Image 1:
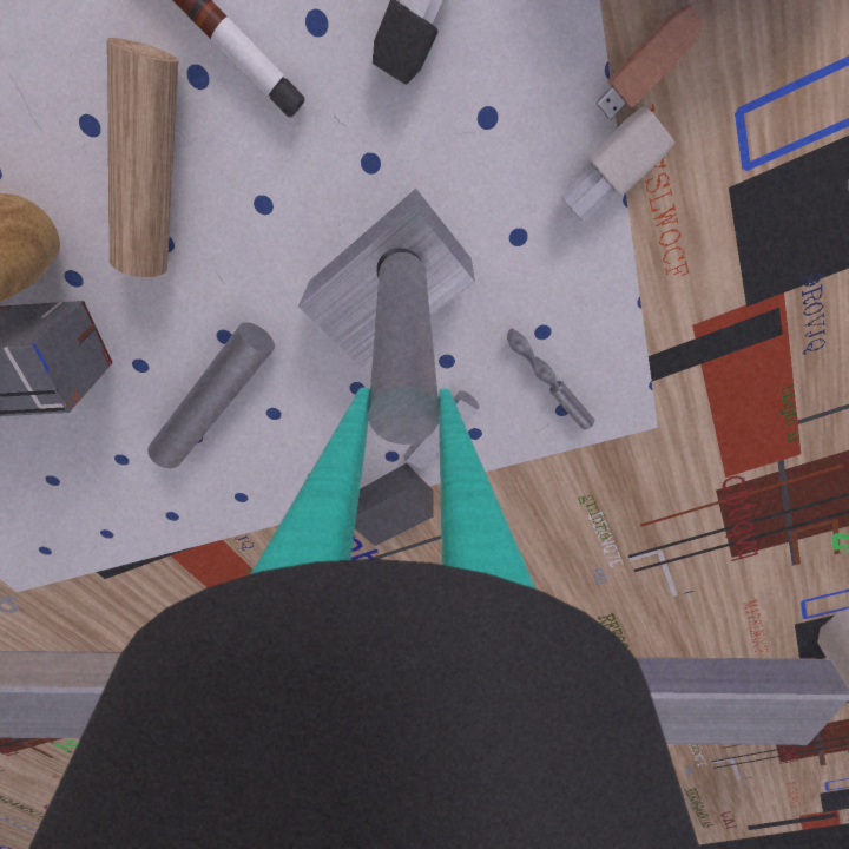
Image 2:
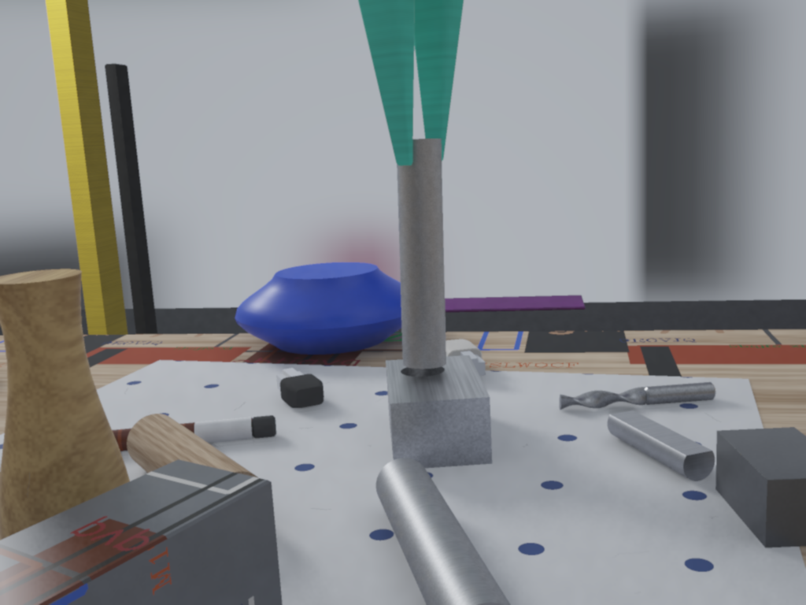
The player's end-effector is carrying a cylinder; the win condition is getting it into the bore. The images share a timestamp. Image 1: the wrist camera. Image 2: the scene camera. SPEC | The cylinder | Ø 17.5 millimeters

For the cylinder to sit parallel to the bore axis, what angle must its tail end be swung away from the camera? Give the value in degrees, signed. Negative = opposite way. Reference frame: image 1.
0
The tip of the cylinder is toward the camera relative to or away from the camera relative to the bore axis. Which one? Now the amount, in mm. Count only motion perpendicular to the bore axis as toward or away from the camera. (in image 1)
0.3 mm away
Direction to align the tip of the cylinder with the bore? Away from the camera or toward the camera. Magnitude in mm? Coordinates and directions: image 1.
0.3 mm toward
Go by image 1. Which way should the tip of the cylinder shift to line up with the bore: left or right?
Left
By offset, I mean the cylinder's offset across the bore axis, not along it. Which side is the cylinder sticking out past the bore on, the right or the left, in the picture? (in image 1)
right
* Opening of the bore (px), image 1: (400, 271)
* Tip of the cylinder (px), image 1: (402, 275)
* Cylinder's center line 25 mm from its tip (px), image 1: (402, 304)
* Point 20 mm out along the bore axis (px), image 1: (397, 293)
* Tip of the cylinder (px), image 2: (424, 363)
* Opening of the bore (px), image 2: (422, 370)
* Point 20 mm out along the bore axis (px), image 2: (420, 322)
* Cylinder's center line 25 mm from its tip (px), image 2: (423, 302)
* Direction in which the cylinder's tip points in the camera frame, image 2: [0.03, 0.99, 0.16]
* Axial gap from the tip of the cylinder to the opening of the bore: 2.7 mm
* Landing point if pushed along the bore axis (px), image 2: (425, 370)
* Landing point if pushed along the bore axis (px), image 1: (402, 272)
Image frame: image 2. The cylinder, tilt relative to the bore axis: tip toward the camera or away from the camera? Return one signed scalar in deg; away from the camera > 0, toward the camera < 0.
-2
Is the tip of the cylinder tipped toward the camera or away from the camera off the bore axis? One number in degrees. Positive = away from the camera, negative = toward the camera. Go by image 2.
-2
